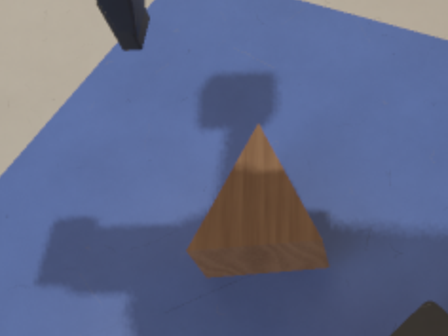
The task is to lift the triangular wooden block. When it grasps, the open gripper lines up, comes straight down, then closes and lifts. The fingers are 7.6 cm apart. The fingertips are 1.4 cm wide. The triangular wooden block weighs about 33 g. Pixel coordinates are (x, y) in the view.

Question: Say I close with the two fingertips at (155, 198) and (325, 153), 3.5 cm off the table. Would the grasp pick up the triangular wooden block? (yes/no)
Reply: no
